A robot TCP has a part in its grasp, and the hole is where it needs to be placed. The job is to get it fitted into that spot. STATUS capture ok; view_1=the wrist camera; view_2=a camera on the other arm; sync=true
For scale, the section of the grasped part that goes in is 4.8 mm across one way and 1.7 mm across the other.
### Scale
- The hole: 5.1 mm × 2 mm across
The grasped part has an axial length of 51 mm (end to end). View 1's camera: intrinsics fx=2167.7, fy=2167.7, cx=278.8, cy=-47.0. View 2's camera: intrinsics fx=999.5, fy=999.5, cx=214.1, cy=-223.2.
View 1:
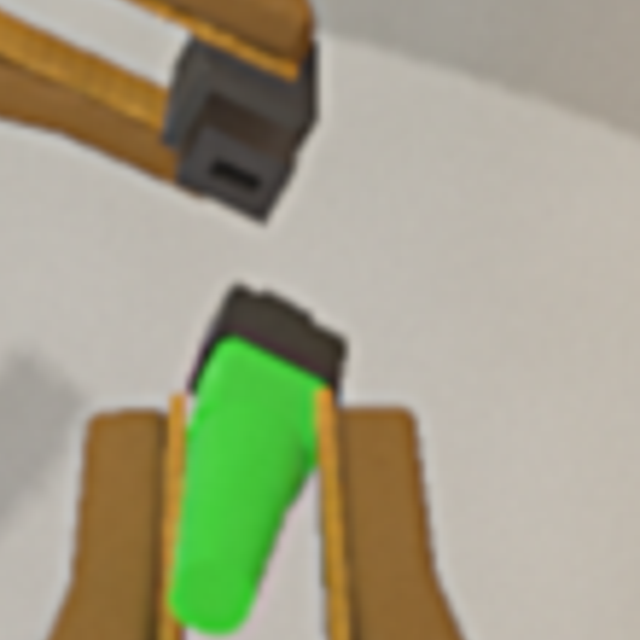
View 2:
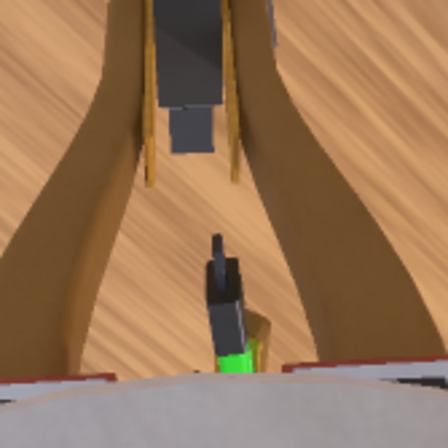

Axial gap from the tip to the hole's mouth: 28 mm
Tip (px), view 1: (284, 307)
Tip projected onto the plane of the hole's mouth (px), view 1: (288, 162)
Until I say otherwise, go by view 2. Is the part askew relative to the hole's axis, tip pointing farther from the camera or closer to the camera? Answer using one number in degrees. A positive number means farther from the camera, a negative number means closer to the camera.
8
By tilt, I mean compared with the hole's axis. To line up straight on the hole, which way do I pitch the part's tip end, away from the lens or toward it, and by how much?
Toward the lens, 8°
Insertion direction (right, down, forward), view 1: [0.02, -0.33, 0.94]
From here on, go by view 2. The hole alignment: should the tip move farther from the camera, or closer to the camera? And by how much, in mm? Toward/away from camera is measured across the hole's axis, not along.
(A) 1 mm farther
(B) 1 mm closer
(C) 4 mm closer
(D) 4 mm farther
C
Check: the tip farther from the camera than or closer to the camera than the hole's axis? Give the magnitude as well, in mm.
4 mm farther
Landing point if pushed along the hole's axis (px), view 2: (213, 113)
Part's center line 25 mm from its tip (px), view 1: (255, 426)
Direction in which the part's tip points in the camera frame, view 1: [0.09, -0.17, 0.98]
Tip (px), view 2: (216, 243)
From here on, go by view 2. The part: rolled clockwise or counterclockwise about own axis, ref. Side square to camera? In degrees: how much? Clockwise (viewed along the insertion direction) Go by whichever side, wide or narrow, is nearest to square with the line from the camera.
Hard to tell from this view: probably between 1 degree counterclockwise and 31 degrees counterclockwise. I'd look again from closer, or from another side.
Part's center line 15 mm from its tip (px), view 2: (228, 315)
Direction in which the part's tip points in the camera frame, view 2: [-0.14, -0.96, -0.25]
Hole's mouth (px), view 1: (235, 177)
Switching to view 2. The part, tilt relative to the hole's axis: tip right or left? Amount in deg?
7 degrees left
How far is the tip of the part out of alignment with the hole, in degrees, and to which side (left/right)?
7 degrees, left
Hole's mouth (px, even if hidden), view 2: (191, 130)
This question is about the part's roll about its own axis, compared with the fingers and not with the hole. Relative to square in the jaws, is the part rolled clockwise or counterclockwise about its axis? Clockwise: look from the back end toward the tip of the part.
Clockwise
